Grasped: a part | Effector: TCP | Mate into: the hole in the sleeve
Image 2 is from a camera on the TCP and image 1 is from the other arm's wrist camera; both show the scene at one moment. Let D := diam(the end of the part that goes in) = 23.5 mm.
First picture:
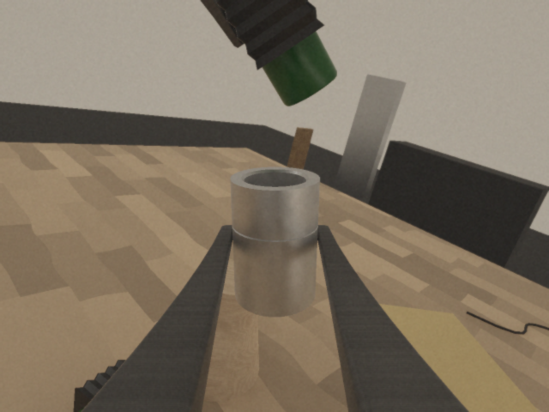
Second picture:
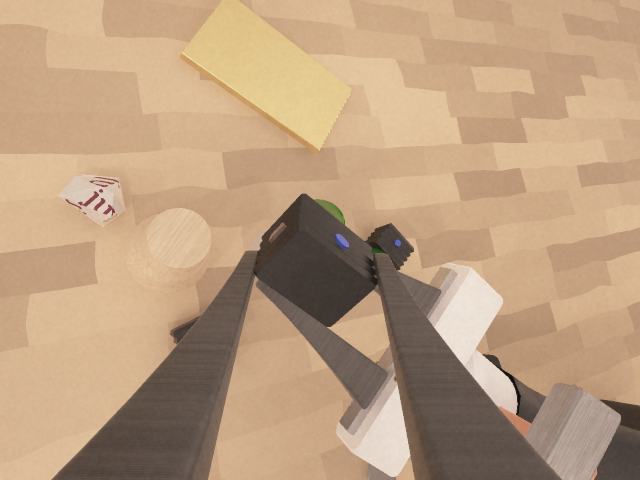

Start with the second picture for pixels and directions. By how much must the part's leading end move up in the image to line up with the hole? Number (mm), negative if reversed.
-17

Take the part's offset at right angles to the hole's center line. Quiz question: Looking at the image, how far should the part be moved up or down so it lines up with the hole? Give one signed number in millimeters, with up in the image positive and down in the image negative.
-17 mm

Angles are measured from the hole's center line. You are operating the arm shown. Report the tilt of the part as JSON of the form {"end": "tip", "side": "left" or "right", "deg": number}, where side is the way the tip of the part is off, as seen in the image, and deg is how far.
{"end": "tip", "side": "right", "deg": 15}

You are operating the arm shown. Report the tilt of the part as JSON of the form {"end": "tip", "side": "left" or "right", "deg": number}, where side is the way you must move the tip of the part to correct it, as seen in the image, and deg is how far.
{"end": "tip", "side": "left", "deg": 15}

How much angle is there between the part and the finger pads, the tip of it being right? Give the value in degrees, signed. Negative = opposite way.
0

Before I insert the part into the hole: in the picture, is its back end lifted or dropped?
Dropped

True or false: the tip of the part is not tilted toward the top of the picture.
False

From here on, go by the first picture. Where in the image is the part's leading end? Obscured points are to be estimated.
(311, 90)

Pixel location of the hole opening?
(275, 177)

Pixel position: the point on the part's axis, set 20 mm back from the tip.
(284, 42)

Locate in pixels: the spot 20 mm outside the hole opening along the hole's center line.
(275, 125)

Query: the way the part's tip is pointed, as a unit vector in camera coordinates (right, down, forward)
[0.53, 0.77, 0.35]

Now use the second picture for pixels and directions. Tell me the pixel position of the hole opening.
(296, 259)

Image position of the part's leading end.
(317, 223)

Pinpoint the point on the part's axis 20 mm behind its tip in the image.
(316, 246)

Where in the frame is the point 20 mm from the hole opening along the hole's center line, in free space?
(307, 261)

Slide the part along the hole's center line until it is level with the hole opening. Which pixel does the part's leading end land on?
(299, 225)

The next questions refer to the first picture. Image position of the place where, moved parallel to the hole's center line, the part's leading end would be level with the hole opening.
(308, 171)

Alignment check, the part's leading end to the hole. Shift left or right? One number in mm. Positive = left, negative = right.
14

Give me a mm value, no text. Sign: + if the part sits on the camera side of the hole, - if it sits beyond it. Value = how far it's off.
-10

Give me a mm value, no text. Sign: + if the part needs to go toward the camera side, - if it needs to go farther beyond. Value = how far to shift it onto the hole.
10
